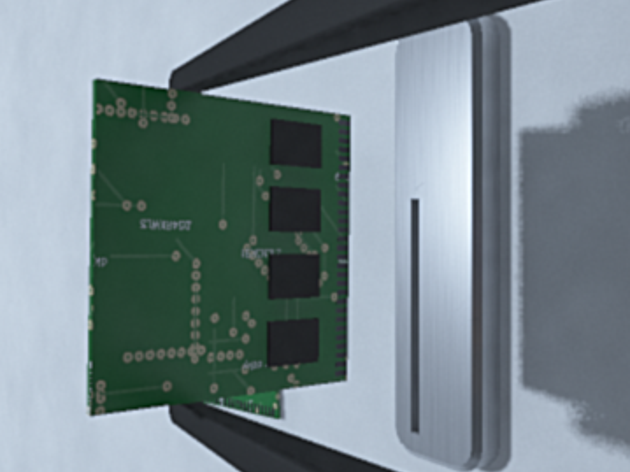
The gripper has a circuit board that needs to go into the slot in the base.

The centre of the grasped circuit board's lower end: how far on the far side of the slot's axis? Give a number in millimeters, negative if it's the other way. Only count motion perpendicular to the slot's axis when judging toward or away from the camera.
-9.1
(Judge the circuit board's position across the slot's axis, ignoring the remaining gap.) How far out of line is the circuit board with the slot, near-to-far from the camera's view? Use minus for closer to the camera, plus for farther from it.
-9.1 mm
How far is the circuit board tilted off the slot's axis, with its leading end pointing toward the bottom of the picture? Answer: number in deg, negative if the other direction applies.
1
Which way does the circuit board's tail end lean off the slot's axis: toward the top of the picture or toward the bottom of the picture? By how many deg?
1° up
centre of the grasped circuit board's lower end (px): (347, 247)
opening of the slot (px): (415, 316)
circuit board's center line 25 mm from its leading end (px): (260, 247)
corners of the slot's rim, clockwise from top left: (412, 202), (418, 202), (418, 430), (412, 428)
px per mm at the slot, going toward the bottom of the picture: 3.9
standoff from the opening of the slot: 31.5 mm
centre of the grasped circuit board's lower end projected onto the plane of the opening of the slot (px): (437, 245)
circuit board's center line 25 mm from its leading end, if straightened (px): (260, 249)
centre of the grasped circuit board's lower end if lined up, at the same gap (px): (325, 325)
